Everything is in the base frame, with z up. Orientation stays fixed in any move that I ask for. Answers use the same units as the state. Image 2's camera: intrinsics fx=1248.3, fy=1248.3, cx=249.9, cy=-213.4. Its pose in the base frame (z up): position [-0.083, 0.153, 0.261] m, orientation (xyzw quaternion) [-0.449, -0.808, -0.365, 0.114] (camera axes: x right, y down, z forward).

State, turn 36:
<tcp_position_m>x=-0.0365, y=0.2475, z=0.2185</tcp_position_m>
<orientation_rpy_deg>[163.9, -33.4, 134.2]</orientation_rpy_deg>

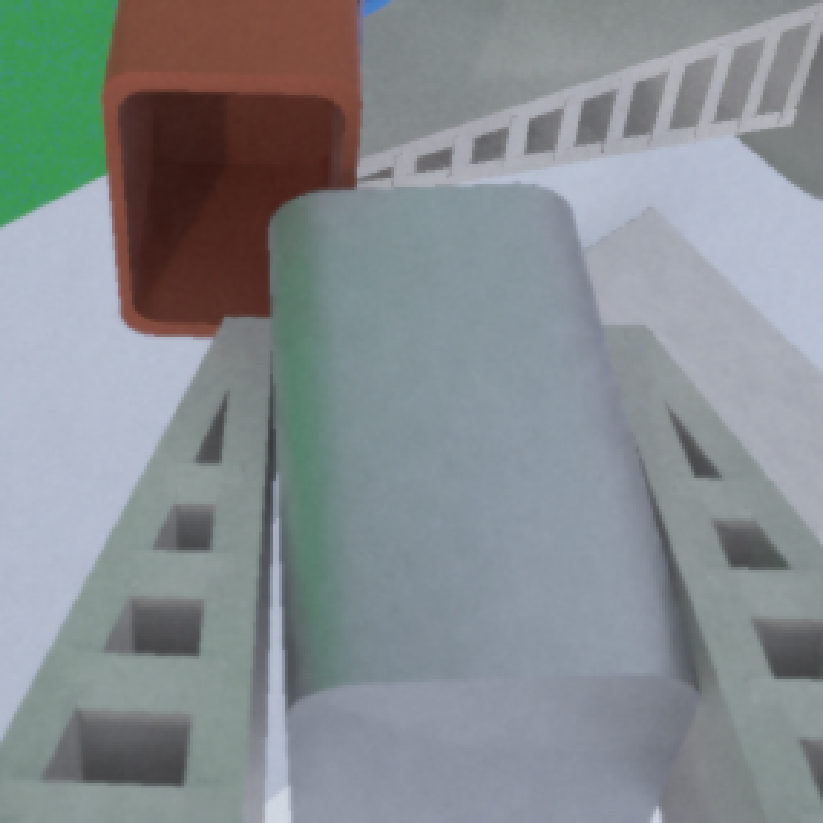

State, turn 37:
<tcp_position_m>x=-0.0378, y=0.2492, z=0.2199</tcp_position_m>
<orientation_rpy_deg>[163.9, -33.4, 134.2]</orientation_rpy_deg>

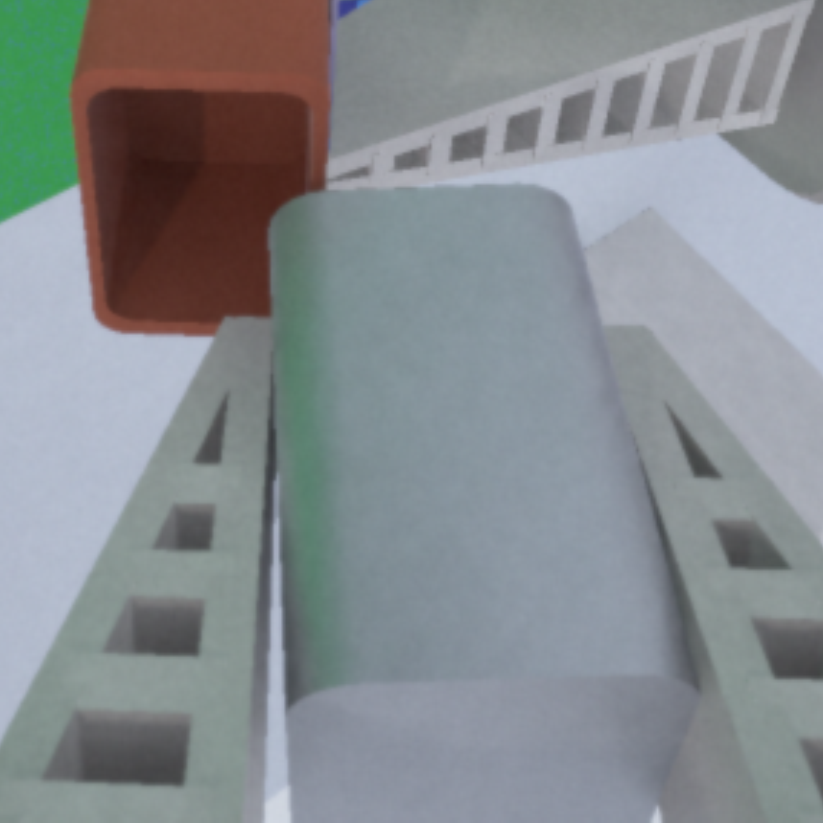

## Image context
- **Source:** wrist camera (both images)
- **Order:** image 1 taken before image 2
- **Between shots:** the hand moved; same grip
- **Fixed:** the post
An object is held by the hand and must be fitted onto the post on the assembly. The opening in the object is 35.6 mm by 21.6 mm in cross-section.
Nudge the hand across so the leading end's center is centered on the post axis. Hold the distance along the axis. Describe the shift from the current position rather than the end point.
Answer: x=0.0040, y=-0.0169, z=-0.0101

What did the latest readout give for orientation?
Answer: [163.9, -33.4, 134.2]

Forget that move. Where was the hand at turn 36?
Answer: x=-0.0365, y=0.2475, z=0.2185
